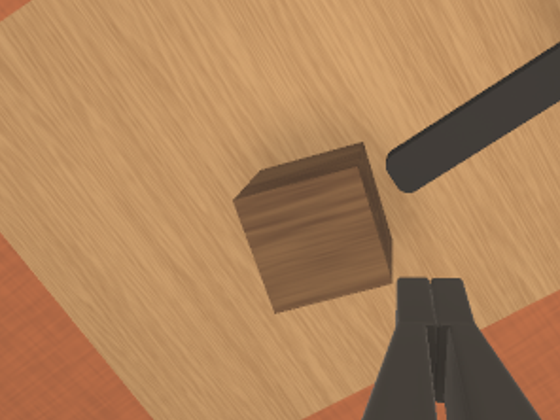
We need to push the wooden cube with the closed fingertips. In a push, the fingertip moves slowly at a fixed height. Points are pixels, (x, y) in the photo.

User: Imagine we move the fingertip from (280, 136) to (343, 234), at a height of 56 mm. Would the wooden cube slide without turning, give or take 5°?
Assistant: No.
